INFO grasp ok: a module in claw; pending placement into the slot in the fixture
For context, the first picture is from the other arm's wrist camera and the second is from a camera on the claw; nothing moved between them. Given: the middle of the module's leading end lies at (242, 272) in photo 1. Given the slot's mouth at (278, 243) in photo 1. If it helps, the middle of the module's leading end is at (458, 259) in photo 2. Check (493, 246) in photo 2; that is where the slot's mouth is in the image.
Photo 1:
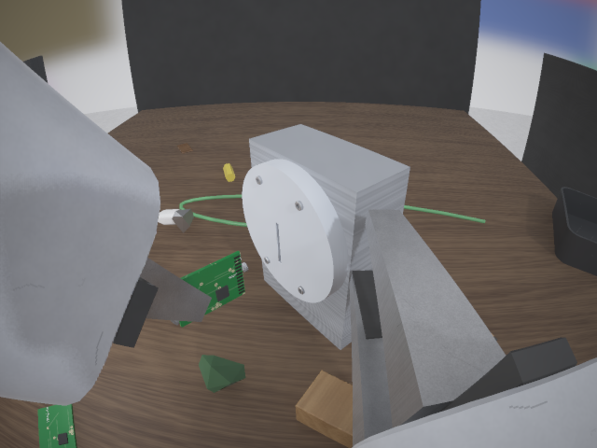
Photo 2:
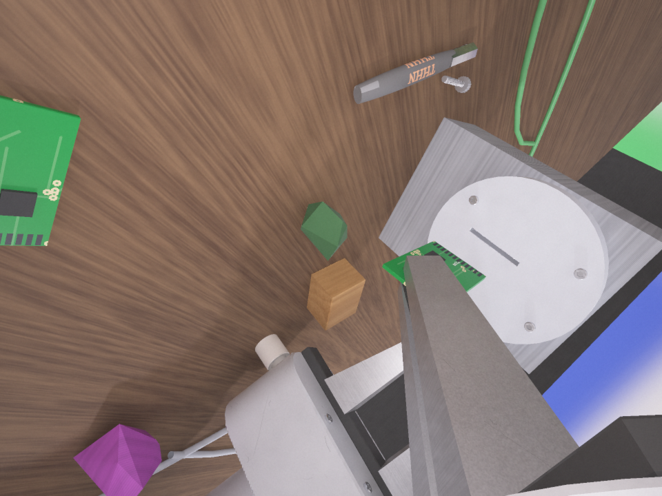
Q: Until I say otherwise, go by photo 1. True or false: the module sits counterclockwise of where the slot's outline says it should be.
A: True.
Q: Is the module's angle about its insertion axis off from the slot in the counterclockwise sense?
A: Yes.
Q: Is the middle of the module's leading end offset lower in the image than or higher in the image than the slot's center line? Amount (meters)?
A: Lower, 0.0048 m
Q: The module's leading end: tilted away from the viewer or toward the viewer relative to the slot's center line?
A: Away
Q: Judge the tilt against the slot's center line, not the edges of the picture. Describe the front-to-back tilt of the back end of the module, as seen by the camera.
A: Leaning toward the camera
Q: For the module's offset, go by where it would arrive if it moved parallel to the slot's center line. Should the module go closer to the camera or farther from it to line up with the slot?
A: Farther
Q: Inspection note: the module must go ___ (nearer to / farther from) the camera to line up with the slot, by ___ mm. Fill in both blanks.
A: Farther from, 1.6 mm
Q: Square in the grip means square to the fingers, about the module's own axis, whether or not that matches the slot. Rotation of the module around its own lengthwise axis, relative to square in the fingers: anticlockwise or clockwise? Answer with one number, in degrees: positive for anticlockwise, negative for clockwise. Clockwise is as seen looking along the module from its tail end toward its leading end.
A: -4
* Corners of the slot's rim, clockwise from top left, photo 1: (275, 222), (278, 224), (280, 263), (278, 261)
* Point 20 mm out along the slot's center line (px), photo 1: (246, 259)
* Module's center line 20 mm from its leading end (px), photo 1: (208, 290)
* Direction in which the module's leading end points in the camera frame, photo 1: [0.73, -0.34, 0.60]
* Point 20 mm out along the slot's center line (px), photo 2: (474, 252)
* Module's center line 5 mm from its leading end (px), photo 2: (453, 262)
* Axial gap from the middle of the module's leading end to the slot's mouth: 0.0259 m
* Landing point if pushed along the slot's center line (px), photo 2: (483, 250)
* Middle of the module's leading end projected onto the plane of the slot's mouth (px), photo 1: (283, 251)
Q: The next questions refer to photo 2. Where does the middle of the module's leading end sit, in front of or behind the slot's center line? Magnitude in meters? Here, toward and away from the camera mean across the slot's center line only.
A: Behind, 0.0050 m
